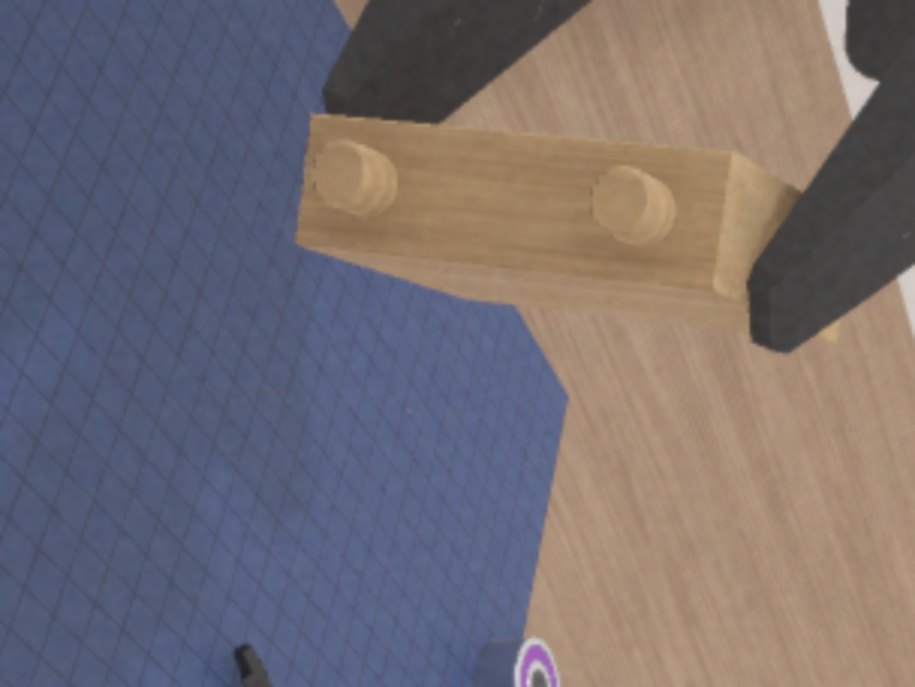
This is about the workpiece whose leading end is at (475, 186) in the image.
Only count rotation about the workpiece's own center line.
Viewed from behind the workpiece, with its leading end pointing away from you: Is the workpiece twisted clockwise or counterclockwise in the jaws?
clockwise

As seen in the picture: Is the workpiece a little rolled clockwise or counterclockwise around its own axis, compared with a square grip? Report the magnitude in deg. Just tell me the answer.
counterclockwise, 15°

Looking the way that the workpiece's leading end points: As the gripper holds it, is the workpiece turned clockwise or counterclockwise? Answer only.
clockwise
